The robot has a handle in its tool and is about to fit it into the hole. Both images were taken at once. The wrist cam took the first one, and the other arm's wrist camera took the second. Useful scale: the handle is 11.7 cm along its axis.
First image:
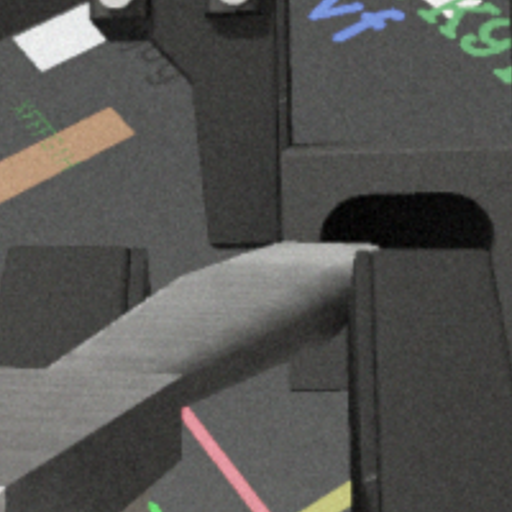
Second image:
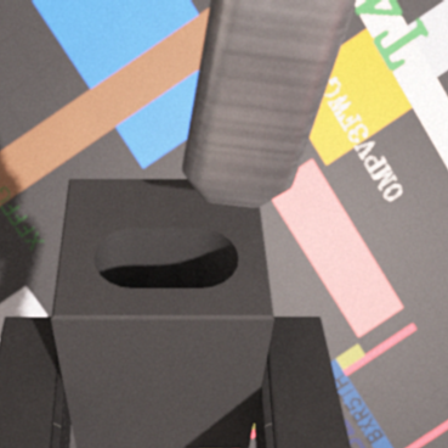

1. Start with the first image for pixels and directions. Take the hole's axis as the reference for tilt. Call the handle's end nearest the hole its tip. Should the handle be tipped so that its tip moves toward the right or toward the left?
Its tip should move toward the left.

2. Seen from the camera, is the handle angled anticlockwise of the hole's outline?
No

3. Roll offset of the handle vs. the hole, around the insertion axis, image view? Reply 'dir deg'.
cw 3

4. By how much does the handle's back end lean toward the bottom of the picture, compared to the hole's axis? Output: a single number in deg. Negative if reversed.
-2

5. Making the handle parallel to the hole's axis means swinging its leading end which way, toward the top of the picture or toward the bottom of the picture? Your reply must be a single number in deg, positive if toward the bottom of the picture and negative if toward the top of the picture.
-2

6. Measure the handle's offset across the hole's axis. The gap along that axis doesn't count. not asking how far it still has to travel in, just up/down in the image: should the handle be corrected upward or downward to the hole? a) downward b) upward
b

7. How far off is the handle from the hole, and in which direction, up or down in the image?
1.7 mm down

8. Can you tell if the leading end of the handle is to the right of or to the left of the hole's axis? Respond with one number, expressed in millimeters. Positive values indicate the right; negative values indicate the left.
-8.6
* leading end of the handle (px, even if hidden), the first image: (330, 267)
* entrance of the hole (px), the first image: (407, 243)
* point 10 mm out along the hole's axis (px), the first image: (409, 252)
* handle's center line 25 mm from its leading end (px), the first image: (293, 287)
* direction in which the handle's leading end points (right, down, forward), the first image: [0.15, 0.00, 0.99]
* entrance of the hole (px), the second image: (166, 257)
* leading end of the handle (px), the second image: (232, 196)
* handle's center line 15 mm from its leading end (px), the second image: (256, 102)
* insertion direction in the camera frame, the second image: [0.00, 0.64, 0.77]
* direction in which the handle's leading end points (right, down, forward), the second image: [-0.11, 0.61, 0.79]
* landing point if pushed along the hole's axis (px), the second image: (226, 250)
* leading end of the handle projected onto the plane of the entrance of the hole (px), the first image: (332, 257)
